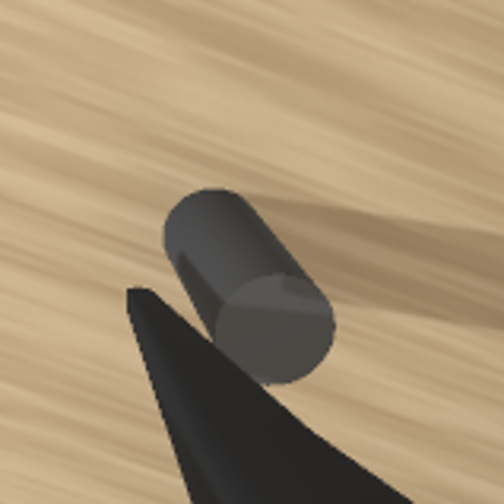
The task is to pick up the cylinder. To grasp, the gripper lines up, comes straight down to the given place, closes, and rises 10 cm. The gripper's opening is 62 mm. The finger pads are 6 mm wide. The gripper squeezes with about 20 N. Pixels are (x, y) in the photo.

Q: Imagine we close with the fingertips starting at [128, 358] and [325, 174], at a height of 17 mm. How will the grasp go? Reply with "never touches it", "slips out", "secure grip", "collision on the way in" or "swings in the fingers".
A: secure grip
